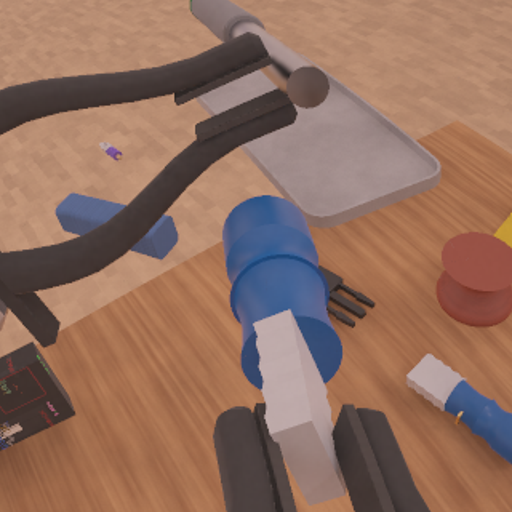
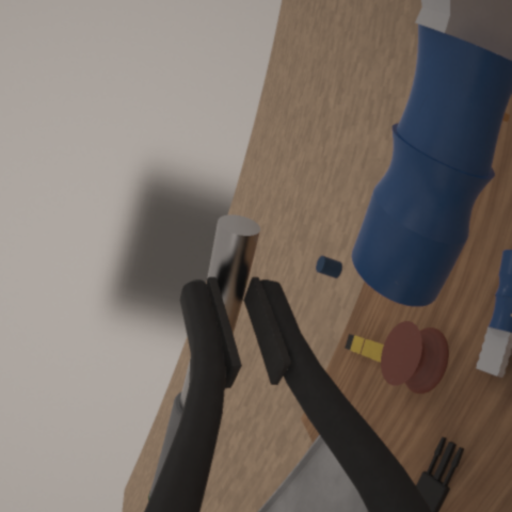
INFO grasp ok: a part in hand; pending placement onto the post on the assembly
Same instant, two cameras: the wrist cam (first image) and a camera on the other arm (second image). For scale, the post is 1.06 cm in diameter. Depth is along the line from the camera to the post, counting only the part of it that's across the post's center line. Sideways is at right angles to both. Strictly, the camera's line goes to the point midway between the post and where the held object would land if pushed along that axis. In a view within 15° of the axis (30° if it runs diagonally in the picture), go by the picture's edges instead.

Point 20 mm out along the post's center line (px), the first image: (336, 113)
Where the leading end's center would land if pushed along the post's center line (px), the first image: (261, 226)
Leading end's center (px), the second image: (395, 271)
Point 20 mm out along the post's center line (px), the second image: (253, 145)
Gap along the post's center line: 4 mm
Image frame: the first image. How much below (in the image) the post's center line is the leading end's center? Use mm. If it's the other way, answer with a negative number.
38
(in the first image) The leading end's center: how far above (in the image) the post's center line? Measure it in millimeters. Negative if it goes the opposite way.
-38
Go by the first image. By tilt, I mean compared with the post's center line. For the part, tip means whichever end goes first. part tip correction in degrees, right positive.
-7
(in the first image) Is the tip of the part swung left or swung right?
It's swung right.
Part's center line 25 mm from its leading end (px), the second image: (438, 167)
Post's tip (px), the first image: (308, 87)
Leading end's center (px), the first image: (265, 233)
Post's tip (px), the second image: (239, 224)
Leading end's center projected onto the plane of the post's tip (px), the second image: (389, 287)
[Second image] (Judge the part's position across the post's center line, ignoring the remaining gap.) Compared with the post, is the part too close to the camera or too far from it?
Too close
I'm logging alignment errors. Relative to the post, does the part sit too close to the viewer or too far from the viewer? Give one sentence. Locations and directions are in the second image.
It sits too close to the viewer.
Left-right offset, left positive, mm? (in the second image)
-38 mm
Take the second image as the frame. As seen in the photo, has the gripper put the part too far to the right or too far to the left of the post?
It has put it too far to the right.
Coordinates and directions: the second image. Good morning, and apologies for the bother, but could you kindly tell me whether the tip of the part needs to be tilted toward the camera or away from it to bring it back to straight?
Toward
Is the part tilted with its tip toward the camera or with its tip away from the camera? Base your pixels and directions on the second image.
It's tilted 7° with its tip away from the camera.
